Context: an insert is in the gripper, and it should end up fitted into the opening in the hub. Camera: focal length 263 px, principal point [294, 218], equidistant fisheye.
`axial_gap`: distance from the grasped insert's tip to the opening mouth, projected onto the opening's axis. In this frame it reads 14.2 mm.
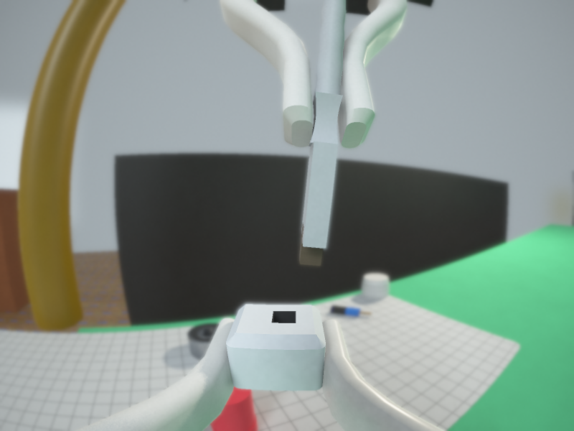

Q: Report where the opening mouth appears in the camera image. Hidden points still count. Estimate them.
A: [284, 316]
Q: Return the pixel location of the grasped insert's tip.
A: [309, 261]
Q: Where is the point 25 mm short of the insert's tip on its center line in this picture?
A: [322, 149]
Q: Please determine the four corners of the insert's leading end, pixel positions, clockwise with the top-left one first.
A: [298, 257], [318, 259], [320, 266], [299, 264]
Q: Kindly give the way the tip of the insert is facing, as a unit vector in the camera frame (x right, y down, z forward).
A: [-0.10, 0.98, 0.18]
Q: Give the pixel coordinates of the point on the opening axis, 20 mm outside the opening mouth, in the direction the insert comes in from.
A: [282, 237]
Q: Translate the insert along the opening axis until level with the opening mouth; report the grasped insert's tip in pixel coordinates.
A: [308, 315]
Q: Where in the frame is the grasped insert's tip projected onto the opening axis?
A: [283, 262]
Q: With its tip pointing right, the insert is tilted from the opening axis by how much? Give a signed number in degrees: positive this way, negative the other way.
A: -6
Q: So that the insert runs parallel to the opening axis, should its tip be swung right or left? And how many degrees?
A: 6 degrees right
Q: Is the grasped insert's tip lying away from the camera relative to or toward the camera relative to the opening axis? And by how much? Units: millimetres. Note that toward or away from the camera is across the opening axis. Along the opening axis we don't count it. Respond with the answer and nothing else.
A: 0.6 mm away
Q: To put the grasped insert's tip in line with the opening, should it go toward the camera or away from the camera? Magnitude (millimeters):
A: 0.6 mm toward
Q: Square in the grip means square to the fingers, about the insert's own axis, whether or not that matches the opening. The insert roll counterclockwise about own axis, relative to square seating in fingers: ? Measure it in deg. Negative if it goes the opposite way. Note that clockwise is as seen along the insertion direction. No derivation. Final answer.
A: 0
